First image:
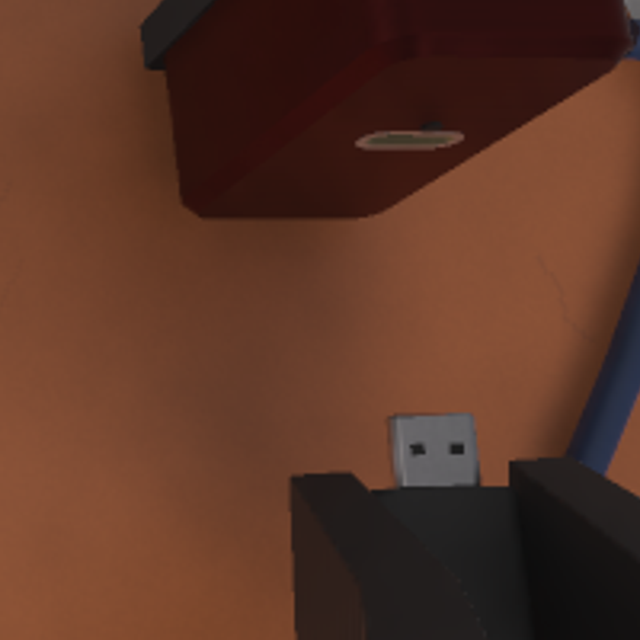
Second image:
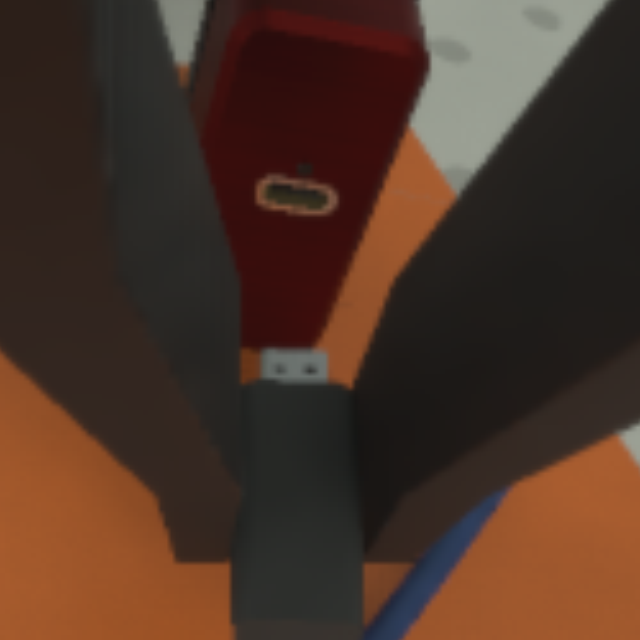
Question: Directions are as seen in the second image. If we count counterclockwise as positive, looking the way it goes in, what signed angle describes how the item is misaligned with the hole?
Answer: 12°
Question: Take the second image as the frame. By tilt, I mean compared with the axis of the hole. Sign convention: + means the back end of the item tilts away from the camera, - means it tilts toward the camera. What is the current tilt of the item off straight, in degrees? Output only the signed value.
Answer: +3
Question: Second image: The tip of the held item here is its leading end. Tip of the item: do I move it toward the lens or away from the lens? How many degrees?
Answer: Away from the lens, 3°
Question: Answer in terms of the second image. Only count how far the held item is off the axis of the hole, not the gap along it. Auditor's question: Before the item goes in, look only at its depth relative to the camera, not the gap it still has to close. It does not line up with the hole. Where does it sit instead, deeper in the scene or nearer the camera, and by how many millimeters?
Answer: Deeper in the scene, 2.7 mm
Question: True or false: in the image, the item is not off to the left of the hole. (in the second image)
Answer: False
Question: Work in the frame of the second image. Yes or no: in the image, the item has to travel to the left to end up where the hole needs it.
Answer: No
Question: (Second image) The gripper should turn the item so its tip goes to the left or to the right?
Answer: So the tip goes to the left.
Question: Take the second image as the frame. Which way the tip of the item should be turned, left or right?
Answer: It should be turned to the left.
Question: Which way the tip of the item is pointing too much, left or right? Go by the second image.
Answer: It points too much to the right.
